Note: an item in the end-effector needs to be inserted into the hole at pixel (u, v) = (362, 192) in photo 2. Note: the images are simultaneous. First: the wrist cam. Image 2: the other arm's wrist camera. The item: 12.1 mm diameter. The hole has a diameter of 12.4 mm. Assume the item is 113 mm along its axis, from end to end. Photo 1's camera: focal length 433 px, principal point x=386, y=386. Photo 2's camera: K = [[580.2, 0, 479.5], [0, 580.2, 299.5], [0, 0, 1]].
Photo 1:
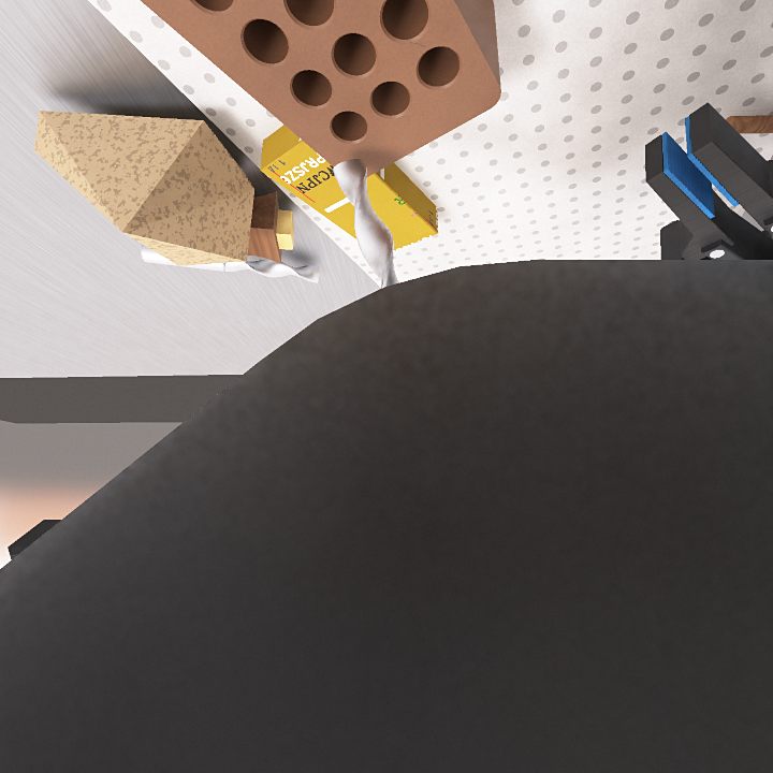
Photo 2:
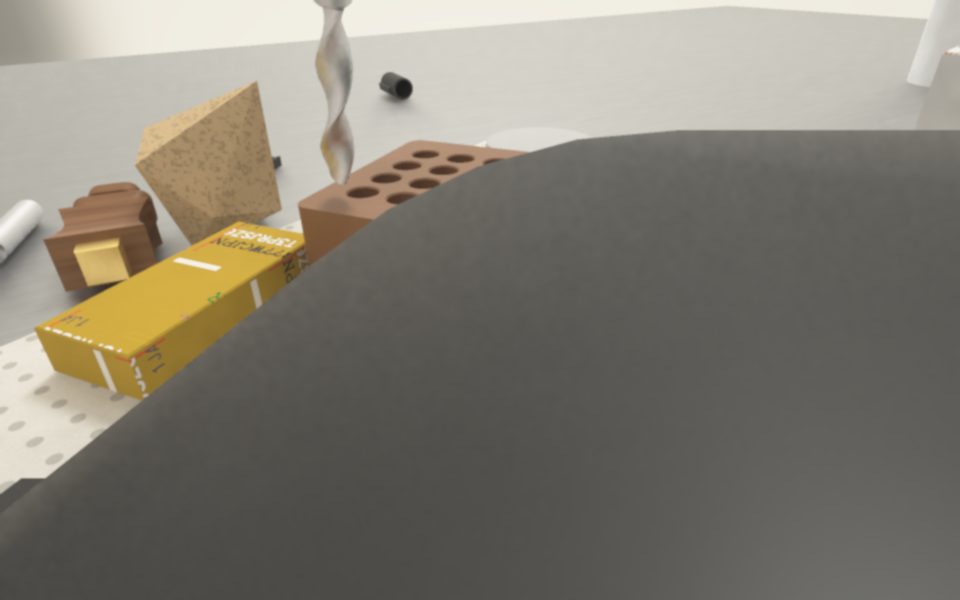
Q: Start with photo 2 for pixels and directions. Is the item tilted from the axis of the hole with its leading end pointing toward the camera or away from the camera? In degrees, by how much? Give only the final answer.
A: 17 degrees away
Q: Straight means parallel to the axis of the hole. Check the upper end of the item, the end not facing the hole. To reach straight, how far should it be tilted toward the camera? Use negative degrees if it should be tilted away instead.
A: -17°
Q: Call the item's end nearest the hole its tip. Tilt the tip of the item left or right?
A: Right
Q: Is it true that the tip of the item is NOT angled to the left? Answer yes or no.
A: no
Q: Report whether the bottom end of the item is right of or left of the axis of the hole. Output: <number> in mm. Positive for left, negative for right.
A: 8
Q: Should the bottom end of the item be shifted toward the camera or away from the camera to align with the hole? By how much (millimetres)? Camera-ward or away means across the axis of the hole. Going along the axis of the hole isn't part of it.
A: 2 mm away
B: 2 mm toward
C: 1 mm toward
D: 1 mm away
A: A
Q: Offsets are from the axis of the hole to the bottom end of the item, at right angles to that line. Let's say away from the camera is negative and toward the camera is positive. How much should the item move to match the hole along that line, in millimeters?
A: -2 mm
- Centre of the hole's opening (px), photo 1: x=349, y=128
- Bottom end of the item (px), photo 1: x=349, y=165
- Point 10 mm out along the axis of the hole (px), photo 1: x=348, y=152
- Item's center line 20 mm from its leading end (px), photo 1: x=365, y=211
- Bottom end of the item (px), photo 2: x=338, y=175
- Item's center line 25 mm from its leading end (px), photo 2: x=336, y=115
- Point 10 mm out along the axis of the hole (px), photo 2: x=359, y=166
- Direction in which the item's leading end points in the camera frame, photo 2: [-0.14, 0.68, 0.72]
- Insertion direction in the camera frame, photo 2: [0.01, 0.86, 0.51]
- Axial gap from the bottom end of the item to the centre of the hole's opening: 8 mm
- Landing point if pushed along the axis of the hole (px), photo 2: x=341, y=195
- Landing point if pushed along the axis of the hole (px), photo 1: x=349, y=147
